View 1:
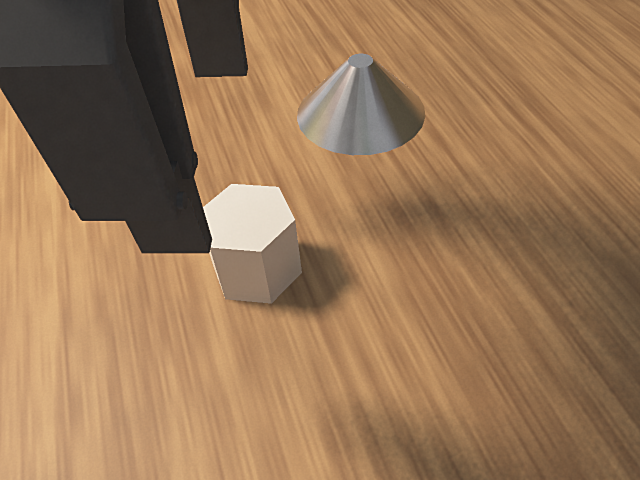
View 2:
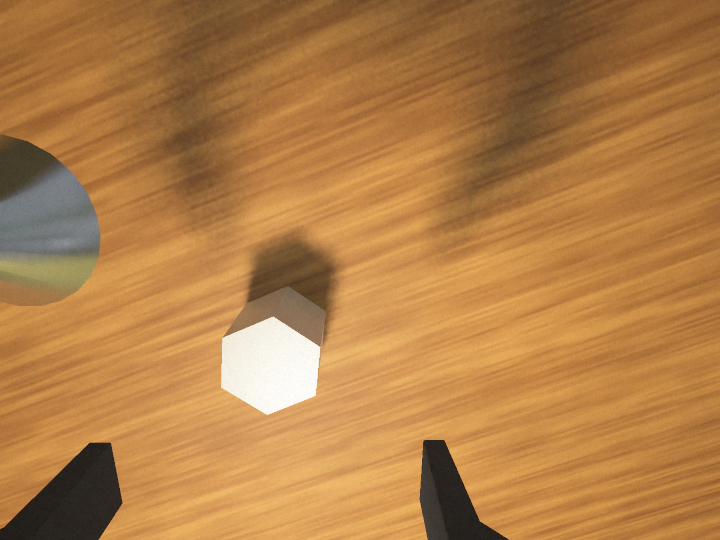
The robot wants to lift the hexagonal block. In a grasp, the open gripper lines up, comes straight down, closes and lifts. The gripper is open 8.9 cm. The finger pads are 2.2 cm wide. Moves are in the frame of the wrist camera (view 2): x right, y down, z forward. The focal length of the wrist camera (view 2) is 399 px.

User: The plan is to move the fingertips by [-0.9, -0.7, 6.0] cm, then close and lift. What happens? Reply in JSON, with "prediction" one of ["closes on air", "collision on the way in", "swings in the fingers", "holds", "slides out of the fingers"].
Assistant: {"prediction": "holds"}

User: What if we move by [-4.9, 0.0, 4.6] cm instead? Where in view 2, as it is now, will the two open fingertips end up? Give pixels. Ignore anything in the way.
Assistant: [65, 415] and [284, 414]
